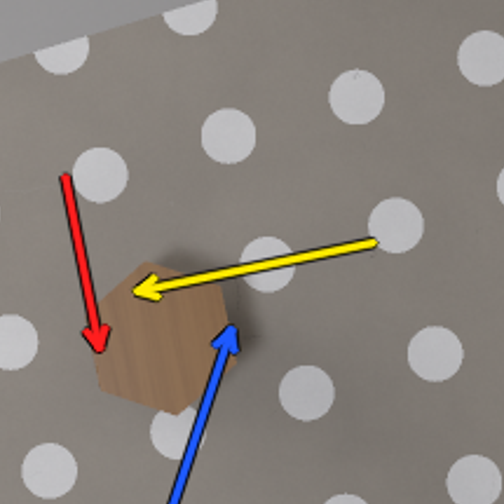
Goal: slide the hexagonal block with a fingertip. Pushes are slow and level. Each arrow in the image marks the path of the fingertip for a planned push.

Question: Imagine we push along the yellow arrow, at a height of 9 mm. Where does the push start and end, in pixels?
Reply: From (373, 242) to (137, 291)

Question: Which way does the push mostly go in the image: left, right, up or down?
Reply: left

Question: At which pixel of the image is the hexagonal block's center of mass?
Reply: (155, 338)

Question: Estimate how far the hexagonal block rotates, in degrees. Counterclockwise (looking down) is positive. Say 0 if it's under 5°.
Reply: 42
